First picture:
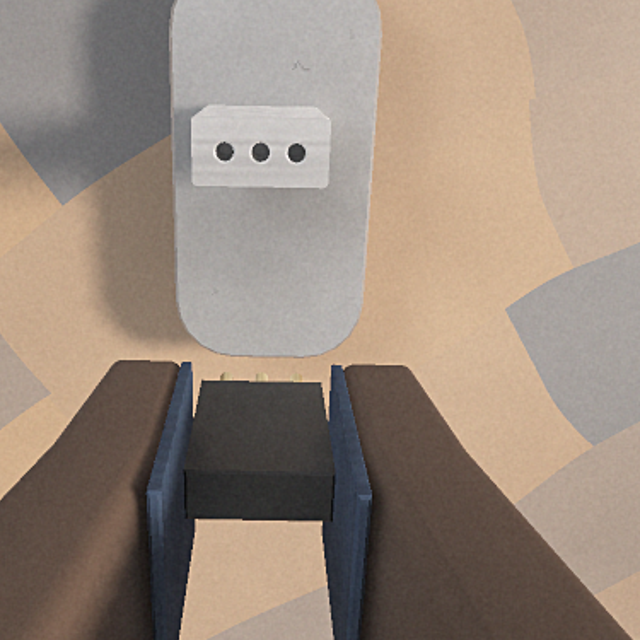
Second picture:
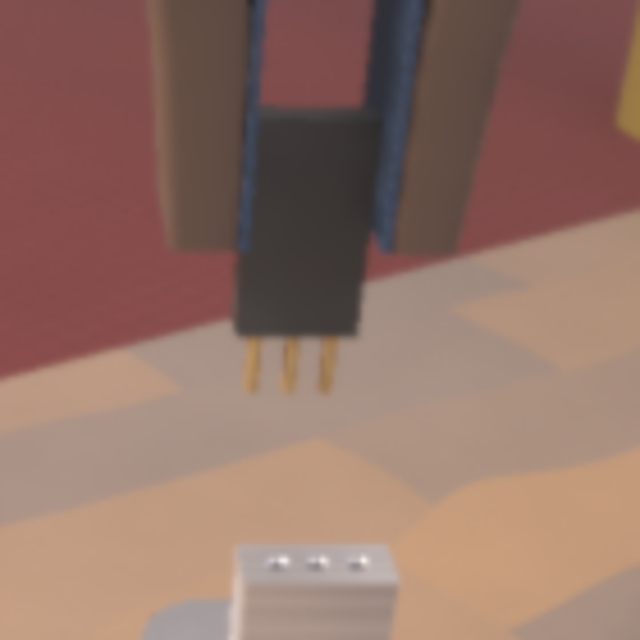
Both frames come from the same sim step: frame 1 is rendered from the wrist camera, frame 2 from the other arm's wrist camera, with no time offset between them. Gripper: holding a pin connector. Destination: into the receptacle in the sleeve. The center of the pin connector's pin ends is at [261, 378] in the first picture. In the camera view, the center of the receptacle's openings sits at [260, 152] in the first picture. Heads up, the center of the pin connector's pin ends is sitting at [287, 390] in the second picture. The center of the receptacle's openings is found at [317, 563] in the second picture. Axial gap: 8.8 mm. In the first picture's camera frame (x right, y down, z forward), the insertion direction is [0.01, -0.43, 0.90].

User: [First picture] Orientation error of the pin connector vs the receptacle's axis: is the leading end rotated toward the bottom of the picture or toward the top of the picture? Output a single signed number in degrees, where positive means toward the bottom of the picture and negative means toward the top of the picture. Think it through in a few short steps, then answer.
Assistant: Leading end at [261, 378]
30 mm back along its center line: [259, 470]
If it were straight, that would be at [260, 467]
The difference has a component of 3.1 px toward the bottom of the picture
At about 7.84 px/mm, that's 3.1 / 7.84 = 0.4 mm
Its back end leans asin(0.4 / 30) = 1° that way, so its leading end points toward the top of the picture
Answer: -1

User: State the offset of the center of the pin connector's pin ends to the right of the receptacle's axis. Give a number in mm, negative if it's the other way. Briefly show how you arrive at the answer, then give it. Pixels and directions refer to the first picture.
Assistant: Leading end at [261, 378], receptacle at [260, 152]
Gap along the axis ≈ 8.8 mm
Pushed straight in, it lands at [261, 359]
Its miss has a component of 1.4 px to the right
Scale that way ≈ 6.74 px/mm
Offset = 1.4 / 6.74 = 0.2 mm
Answer: 0.2

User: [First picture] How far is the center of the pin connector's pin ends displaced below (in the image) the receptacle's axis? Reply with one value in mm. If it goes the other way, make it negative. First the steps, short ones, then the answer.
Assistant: Leading end at [261, 378], receptacle at [260, 152]
Gap along the axis ≈ 8.8 mm
Pushed straight in, it lands at [261, 359]
Its miss has a component of 206.7 px toward the bottom of the picture
Scale that way ≈ 6.79 px/mm
Offset = 206.7 / 6.79 = 30.4 mm
Answer: 30.4

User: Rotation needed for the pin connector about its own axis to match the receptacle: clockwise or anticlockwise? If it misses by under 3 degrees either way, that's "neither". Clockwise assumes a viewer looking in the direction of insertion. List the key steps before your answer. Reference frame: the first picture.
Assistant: Across its leading end, its midline runs from [220, 378] to [302, 379]
Matched to the receptacle, that would run from [220, 378] to [302, 379]
So it's rolled about 0°
Answer: neither
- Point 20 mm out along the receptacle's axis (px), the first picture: [259, 168]
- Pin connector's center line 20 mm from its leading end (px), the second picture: [301, 246]
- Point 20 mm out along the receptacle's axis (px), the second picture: [334, 418]
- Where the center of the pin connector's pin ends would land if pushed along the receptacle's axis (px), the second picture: [282, 448]

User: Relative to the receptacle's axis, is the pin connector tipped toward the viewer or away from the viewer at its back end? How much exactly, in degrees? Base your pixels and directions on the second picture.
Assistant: 1 degree away
